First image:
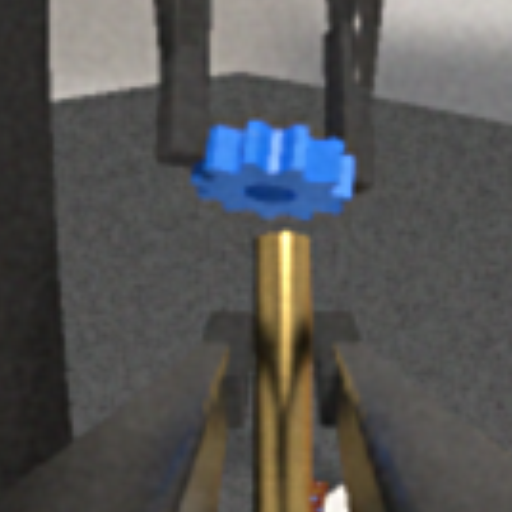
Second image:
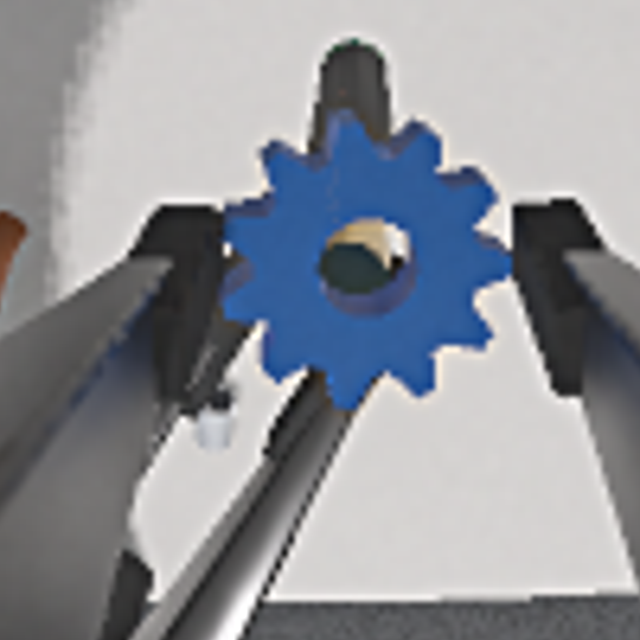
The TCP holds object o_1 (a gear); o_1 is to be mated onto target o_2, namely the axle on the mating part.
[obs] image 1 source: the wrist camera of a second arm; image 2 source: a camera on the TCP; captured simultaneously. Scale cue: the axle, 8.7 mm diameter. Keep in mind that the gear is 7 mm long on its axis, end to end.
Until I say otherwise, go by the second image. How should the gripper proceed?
Tilt the gear's back end 7 deg left, pivoting on its leading end. Shift the gear 1.0 mm left and 6.1 mm to the far side. Then slide it straight on.
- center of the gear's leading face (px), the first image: [270, 194]
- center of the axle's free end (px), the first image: [282, 239]
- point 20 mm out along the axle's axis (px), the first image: [282, 119]
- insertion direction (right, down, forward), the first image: [0.00, 0.96, -0.27]
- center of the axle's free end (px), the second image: [348, 283]
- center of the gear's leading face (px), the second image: [358, 248]
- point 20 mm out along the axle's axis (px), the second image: [346, 348]
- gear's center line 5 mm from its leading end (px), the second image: [365, 263]
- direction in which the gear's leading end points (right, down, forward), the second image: [-0.13, -0.10, 0.99]
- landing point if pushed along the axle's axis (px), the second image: [358, 224]
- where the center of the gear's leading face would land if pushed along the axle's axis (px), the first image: [269, 247]

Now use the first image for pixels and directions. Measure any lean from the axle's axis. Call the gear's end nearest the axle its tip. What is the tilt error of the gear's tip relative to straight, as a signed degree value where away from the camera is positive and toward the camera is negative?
-3°
